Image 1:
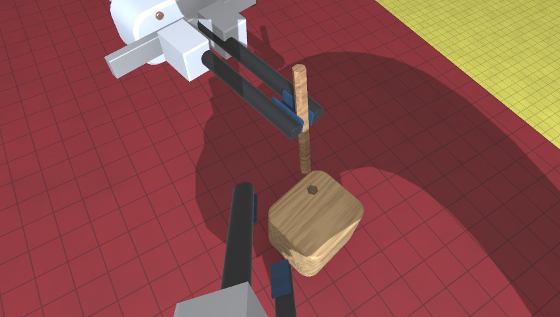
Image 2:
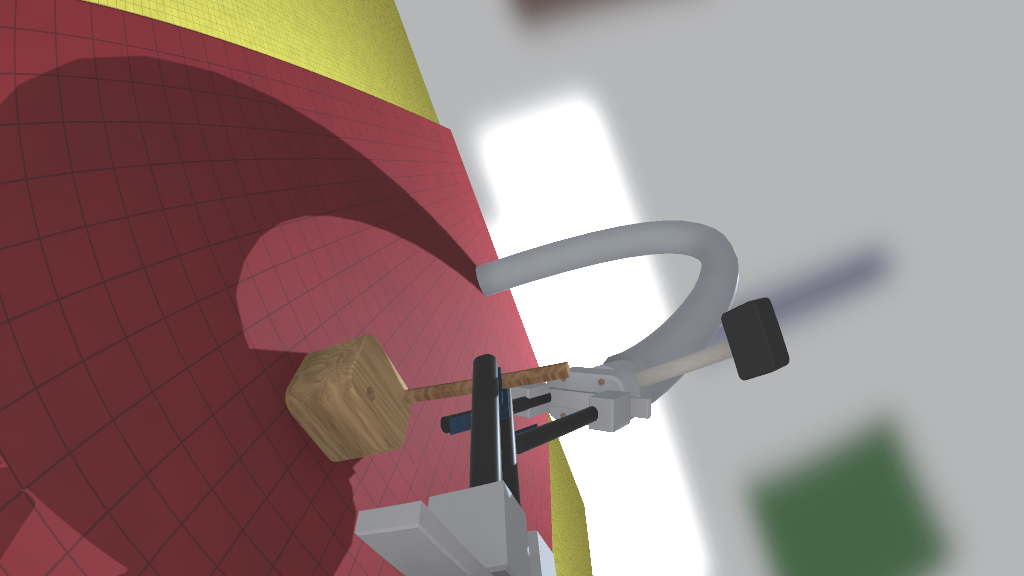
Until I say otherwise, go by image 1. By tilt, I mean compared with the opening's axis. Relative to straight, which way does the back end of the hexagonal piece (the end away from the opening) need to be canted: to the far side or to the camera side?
Camera side
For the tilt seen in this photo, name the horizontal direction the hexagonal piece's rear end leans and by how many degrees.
Left, 8°
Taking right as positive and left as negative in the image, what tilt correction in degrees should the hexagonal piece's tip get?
-8°
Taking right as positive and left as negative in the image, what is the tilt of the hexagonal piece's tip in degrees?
8°
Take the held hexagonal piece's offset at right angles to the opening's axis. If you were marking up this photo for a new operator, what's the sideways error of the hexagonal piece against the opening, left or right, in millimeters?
Left, 7 mm
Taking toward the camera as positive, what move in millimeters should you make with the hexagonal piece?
2 mm
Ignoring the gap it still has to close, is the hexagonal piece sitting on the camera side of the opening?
No
